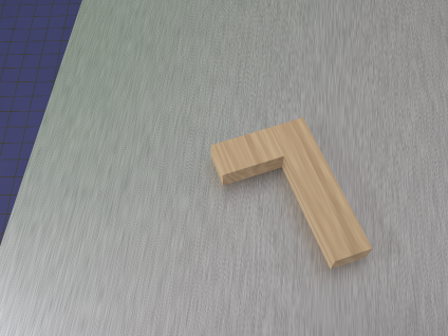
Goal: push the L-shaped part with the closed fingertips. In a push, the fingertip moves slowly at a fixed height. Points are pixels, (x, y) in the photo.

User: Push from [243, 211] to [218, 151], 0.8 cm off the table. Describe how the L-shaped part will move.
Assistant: It slides, and turns clockwise by about 25° (seen from above).

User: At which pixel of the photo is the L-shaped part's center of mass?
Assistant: [294, 179]

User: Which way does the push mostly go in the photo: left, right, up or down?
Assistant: up
